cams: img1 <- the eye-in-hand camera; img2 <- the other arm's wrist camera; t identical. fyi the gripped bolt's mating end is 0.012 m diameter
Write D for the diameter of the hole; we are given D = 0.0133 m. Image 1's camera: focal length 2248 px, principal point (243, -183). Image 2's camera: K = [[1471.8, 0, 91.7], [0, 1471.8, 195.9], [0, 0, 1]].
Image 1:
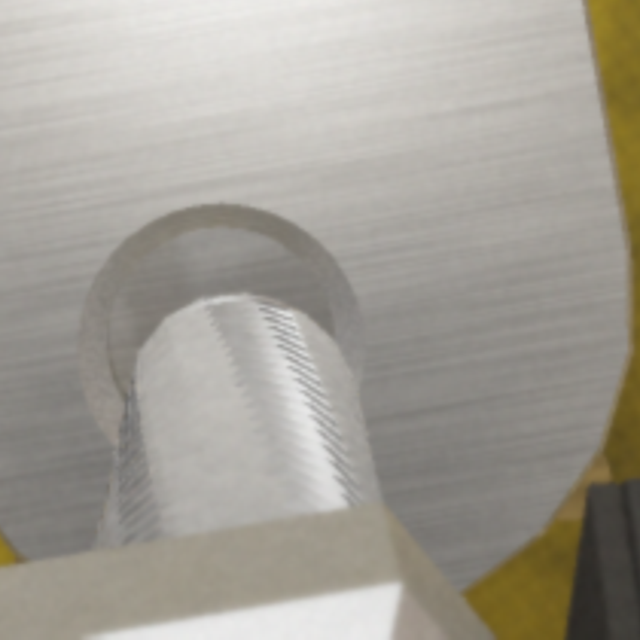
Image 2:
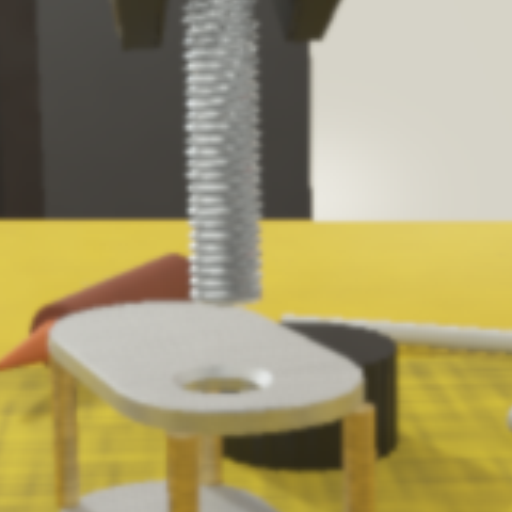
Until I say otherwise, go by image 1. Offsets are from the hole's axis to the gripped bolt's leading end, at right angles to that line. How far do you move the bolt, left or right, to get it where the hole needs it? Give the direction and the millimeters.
1.1 mm left
